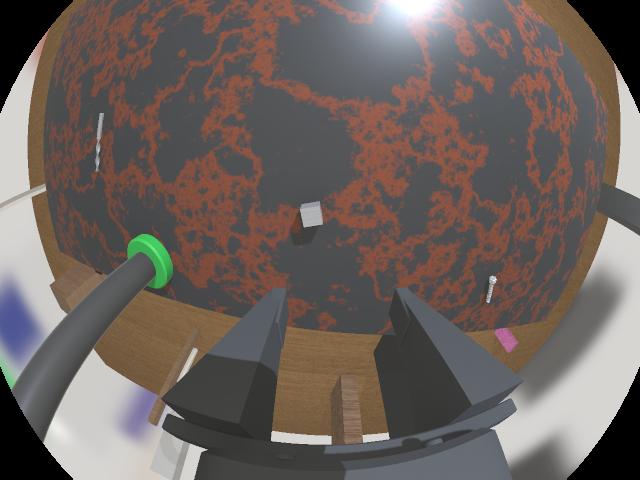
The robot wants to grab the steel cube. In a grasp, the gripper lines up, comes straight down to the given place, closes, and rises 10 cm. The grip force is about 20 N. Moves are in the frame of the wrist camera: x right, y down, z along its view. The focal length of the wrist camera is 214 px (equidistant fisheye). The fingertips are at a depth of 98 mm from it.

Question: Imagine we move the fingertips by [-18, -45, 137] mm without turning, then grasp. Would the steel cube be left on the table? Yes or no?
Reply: No

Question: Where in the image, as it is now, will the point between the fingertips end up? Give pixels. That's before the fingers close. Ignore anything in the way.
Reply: [312, 226]

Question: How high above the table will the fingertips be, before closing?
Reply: 10 mm

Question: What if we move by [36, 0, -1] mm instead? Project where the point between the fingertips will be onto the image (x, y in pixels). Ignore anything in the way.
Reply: [412, 299]

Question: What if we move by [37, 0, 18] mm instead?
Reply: [400, 291]

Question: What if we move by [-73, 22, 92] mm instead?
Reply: [253, 294]

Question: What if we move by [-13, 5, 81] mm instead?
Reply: [316, 280]

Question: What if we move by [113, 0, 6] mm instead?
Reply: [503, 284]

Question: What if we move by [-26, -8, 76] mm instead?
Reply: [299, 266]
